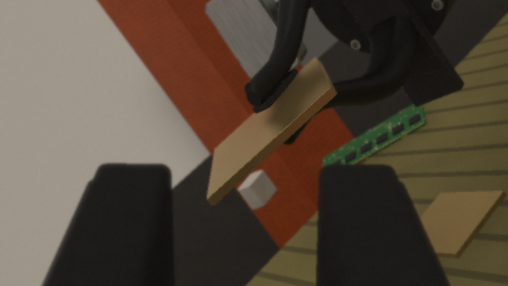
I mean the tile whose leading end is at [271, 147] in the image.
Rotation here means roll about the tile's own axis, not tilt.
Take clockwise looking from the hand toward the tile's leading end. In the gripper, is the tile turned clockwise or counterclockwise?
clockwise

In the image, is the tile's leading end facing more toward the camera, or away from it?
toward
